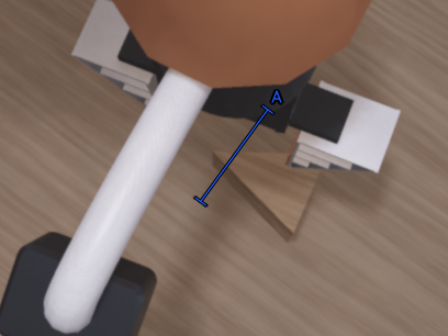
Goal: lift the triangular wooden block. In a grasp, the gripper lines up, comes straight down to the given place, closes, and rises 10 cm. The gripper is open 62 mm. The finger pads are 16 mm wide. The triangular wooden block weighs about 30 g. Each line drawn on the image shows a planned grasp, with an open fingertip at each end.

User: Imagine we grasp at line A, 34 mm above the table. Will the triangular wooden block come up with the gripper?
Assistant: Yes
